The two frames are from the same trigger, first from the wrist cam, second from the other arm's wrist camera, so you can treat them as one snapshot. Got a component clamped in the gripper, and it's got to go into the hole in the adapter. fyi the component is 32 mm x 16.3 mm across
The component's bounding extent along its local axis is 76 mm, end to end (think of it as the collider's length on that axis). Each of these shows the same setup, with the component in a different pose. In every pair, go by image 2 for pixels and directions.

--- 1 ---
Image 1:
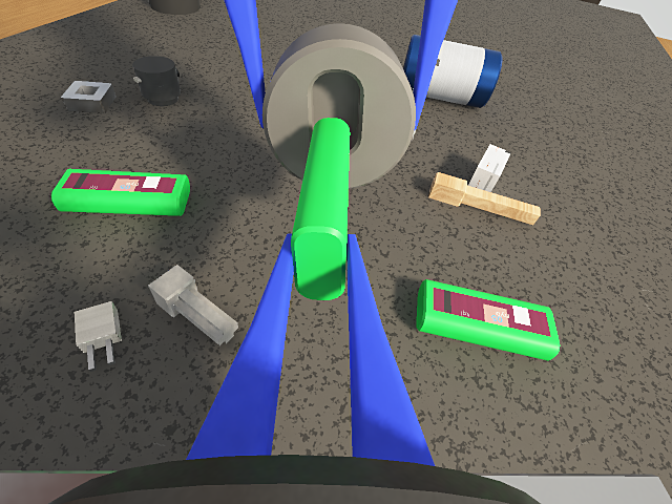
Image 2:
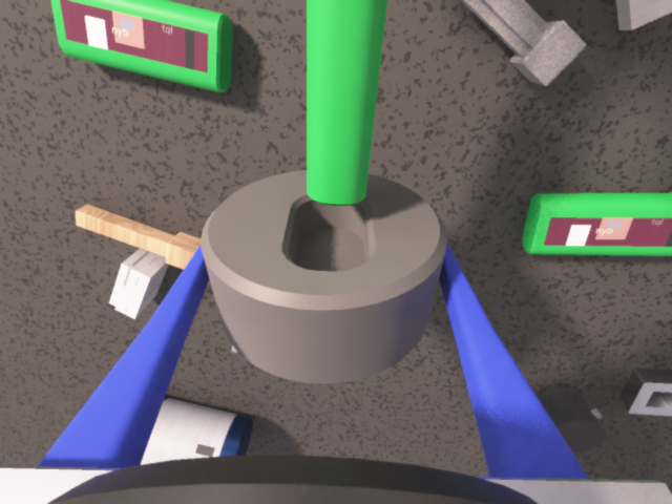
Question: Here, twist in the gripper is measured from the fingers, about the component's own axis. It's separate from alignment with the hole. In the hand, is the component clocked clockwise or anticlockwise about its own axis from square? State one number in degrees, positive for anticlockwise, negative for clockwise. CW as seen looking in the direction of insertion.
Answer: 0
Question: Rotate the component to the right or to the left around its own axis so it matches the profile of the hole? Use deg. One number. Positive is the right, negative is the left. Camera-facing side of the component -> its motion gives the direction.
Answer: 0
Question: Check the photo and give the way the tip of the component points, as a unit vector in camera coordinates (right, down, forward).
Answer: [-0.05, 0.79, 0.61]

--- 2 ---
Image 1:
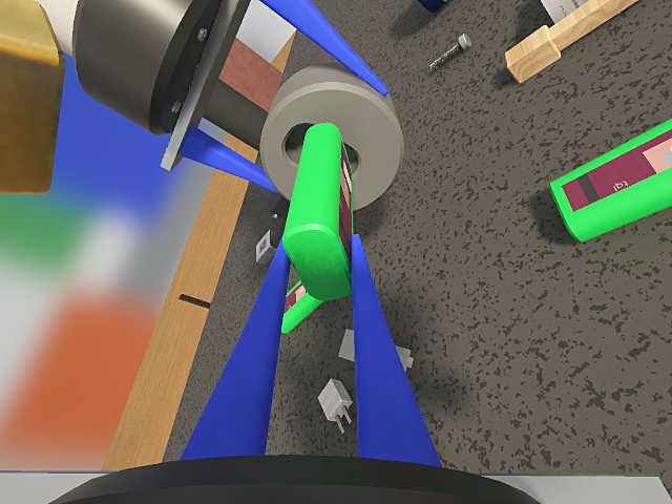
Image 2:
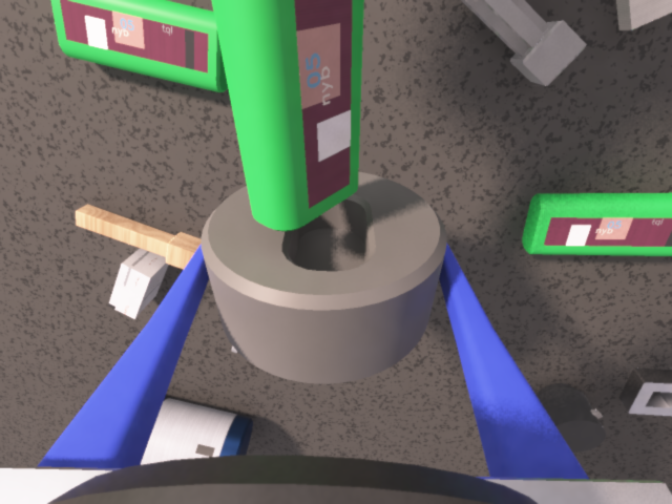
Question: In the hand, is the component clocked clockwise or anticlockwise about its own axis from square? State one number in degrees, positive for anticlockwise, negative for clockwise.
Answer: 17
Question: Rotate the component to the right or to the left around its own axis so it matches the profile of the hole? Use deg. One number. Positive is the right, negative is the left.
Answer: 40
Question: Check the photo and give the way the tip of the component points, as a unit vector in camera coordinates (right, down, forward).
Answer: [0.01, 0.77, 0.64]

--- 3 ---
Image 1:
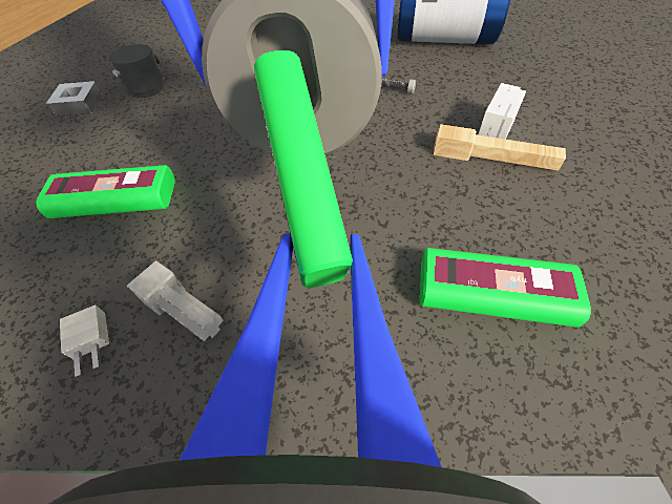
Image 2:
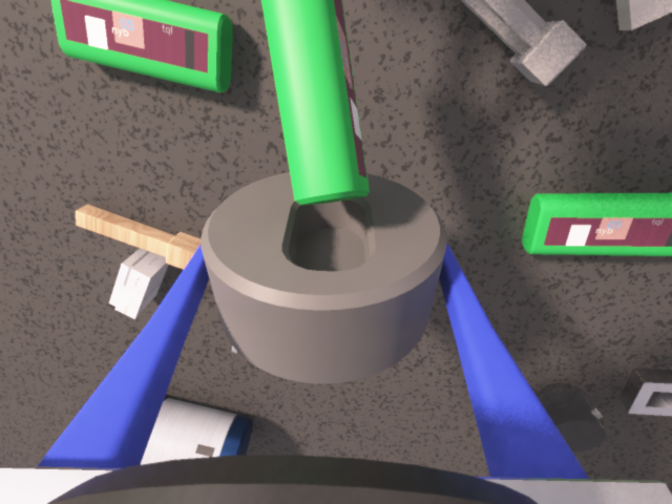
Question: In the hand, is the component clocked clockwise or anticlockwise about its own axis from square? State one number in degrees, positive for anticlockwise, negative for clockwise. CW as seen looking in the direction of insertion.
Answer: -4
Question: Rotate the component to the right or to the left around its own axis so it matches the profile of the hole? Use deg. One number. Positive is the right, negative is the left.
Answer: 9
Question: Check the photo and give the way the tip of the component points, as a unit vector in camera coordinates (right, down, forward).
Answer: [0.15, 0.98, 0.11]

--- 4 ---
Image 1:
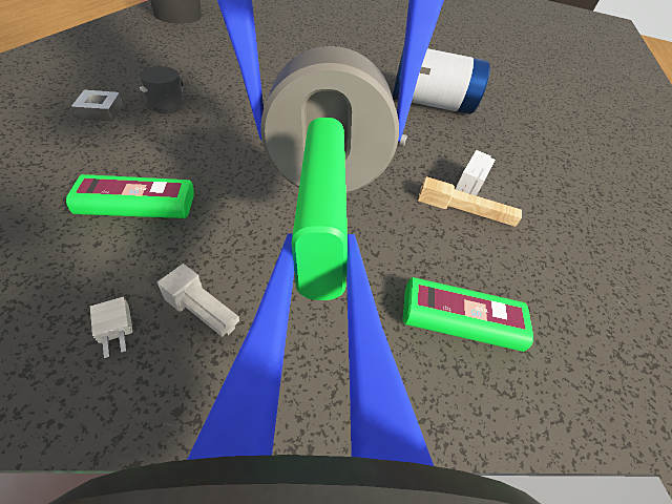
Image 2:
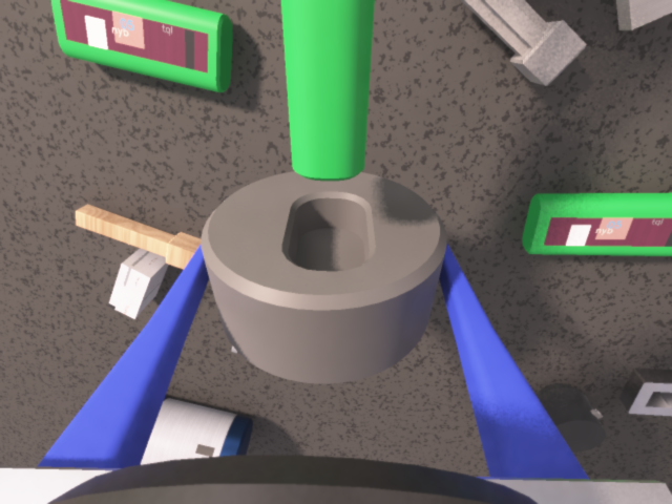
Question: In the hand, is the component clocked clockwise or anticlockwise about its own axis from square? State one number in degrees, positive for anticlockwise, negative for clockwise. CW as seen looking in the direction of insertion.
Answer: 0
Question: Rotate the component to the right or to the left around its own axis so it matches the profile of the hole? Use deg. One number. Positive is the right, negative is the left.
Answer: 0
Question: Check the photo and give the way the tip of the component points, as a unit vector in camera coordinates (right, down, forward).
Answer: [-0.01, 0.80, 0.61]

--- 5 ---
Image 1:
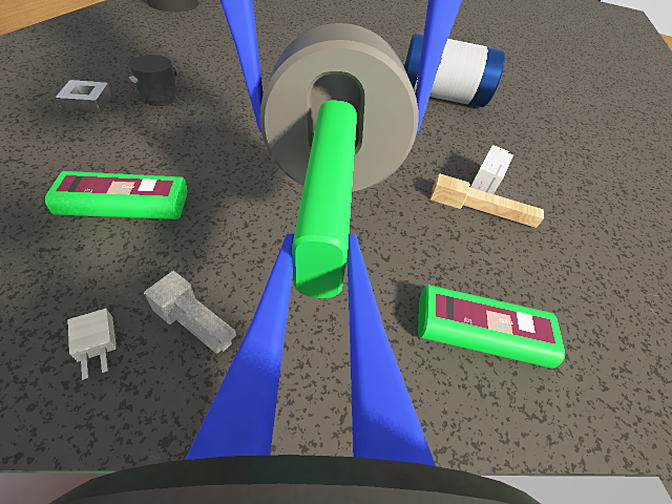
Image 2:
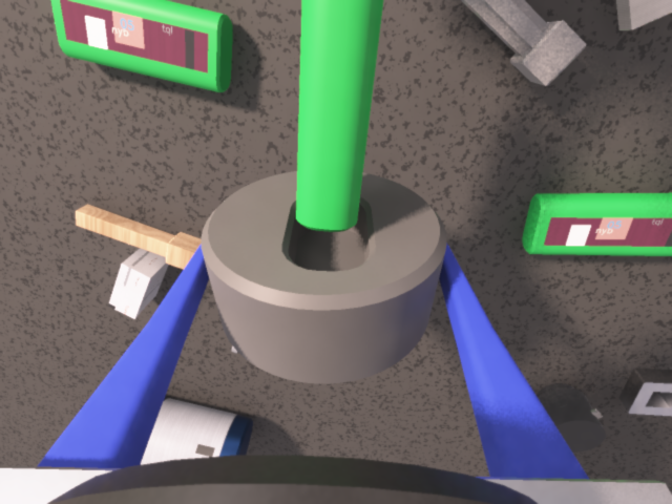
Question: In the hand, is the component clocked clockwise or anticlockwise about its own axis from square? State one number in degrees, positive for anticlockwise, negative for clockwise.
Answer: -4
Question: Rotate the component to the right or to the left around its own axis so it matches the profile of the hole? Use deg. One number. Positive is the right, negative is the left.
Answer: 4
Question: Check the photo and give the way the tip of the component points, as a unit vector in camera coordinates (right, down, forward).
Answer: [-0.08, 0.86, 0.50]

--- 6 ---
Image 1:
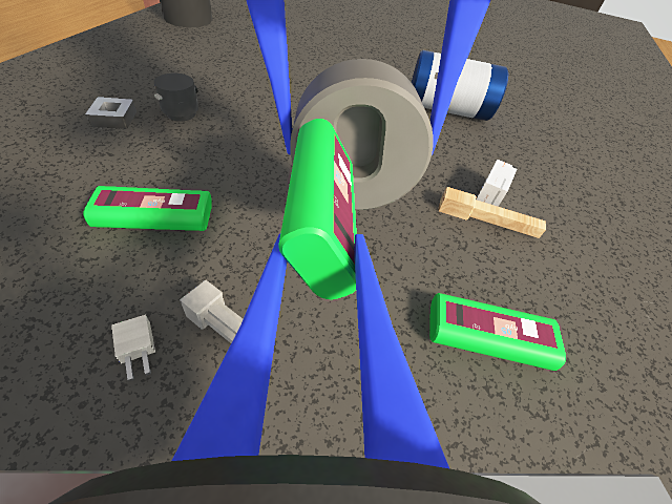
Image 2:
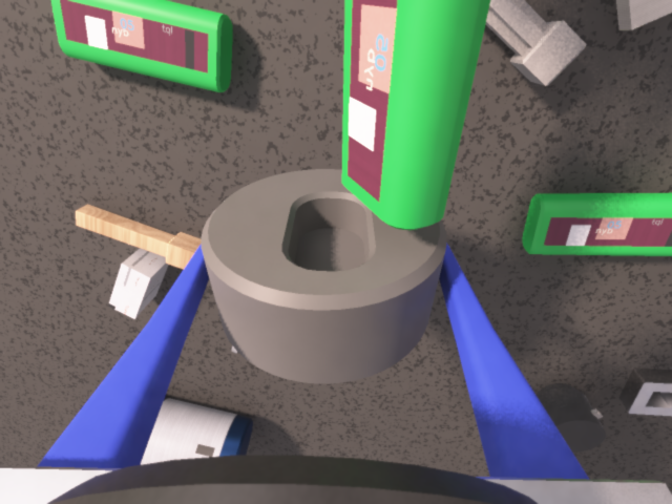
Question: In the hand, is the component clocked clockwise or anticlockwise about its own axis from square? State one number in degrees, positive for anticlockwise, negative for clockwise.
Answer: 27
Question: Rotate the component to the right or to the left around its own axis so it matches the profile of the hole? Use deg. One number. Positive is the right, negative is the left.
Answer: -27
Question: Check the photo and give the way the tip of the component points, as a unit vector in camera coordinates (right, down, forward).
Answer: [-0.01, 0.80, 0.61]
